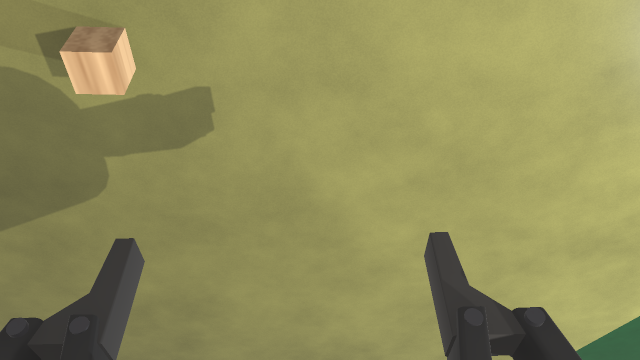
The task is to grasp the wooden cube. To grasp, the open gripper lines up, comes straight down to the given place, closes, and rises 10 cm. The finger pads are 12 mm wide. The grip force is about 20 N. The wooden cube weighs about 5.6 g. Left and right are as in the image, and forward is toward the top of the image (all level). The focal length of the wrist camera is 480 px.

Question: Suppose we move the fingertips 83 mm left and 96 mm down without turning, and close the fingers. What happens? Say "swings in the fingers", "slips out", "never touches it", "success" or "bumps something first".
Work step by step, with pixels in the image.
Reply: Open fingertips: (0, 72) and (197, 69)
Their height above the table: 18 mm
Way in: clear.
The fingers overlap it by 3 mm from their tips.
Width at the pads: 20 mm
Once gripped, the pads press on it head-on.
Weight: about 5.6 g
Center of mass: (100, 60), 1 mm horizontally from the middle of where it's gripped
The pads can hold that.
Answer: success
